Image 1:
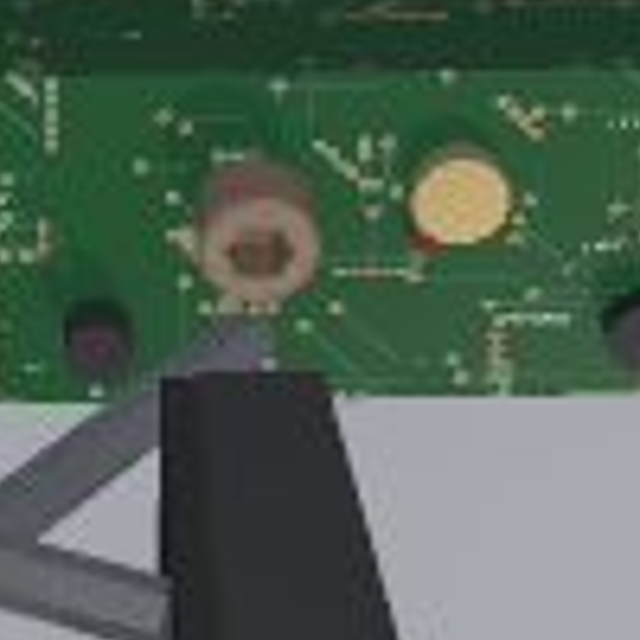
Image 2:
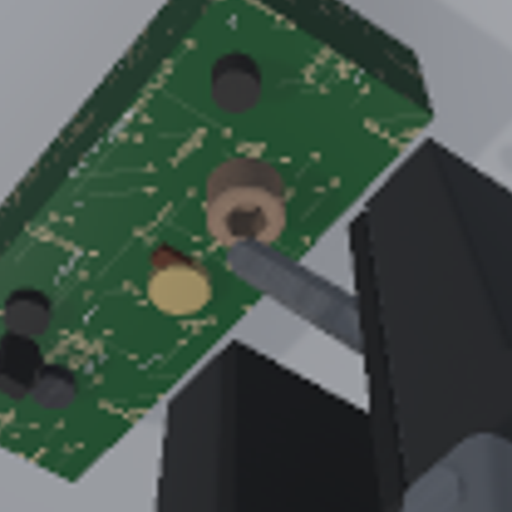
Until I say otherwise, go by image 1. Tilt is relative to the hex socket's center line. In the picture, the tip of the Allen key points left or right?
right
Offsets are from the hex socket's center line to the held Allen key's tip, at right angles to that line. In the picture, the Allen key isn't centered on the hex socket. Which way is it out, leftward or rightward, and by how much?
Leftward, 1.4 mm
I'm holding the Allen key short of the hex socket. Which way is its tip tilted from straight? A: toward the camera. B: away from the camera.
B
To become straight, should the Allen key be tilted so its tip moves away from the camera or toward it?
It should be tilted so its tip moves toward the camera.
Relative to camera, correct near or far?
Near
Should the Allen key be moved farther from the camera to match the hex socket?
No
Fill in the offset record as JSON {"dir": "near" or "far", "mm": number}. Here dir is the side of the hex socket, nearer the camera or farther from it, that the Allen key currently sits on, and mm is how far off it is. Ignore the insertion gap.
{"dir": "far", "mm": 1.3}
